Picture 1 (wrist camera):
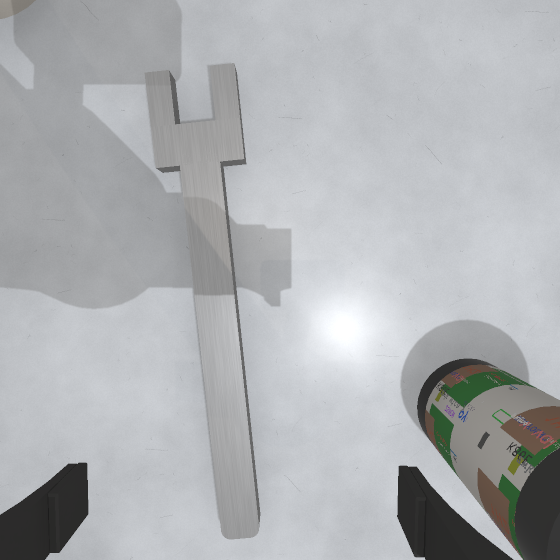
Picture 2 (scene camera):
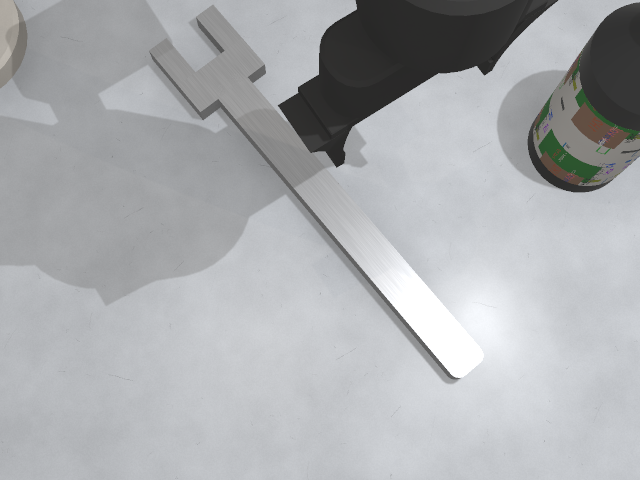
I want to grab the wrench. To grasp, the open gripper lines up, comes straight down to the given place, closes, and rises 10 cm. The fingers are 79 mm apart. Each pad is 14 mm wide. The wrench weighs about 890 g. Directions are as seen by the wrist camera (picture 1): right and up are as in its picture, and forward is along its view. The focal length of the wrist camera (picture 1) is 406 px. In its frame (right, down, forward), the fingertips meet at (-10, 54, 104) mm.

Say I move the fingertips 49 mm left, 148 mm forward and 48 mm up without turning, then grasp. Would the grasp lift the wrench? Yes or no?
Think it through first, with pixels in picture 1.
Open fingertips: (122, 288) and (249, 289)
Their height above the table: 9 mm
Way in: clear.
The fingers overlap it by 5 mm from their tips.
Width at the pads: 24 mm
Once gripped, the pads press on it head-on.
Weight: about 890 g
Center of mass: (215, 289), 1 mm horizontally from the middle of where it's gripped
The pads can hold that.
Answer: Yes

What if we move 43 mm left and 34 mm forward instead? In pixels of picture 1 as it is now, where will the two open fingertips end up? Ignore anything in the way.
(11, 436) and (242, 438)
